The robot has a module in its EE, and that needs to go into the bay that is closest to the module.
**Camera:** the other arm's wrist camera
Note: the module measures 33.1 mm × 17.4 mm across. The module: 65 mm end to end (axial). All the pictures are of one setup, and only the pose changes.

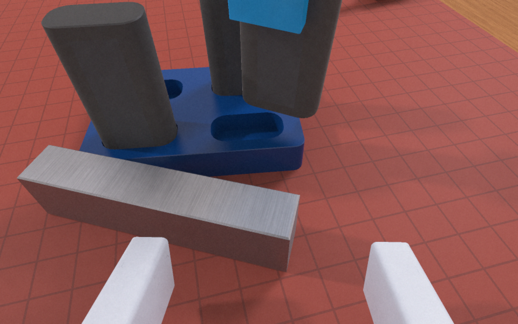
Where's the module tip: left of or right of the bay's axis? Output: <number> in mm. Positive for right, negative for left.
15.3
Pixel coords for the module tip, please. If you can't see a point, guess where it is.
[280, 98]
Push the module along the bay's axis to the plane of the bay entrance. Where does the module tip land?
[279, 125]

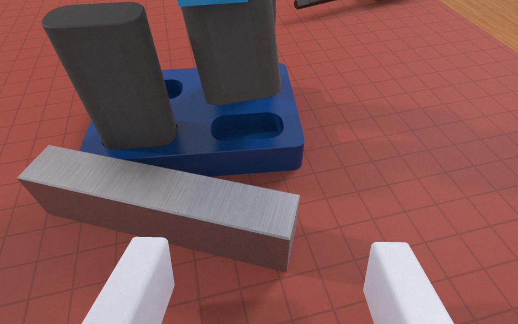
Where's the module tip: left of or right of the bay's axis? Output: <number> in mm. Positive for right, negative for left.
-0.8
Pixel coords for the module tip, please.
[243, 92]
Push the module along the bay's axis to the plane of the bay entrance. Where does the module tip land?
[245, 122]

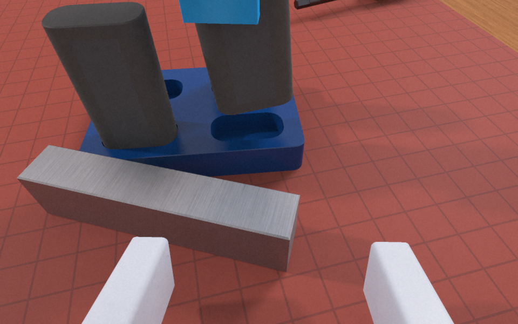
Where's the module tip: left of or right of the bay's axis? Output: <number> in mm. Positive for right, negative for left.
3.9
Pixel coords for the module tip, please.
[254, 97]
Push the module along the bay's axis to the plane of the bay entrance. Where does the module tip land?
[255, 125]

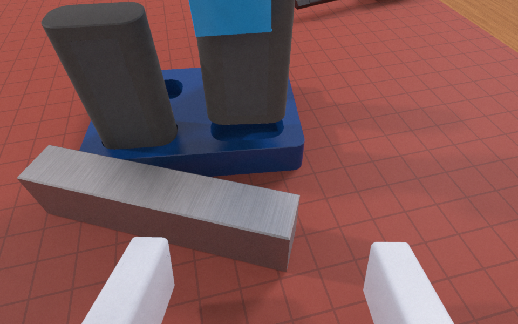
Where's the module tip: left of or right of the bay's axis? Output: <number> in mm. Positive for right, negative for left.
0.1
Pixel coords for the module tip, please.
[246, 111]
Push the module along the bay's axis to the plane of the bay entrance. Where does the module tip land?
[247, 133]
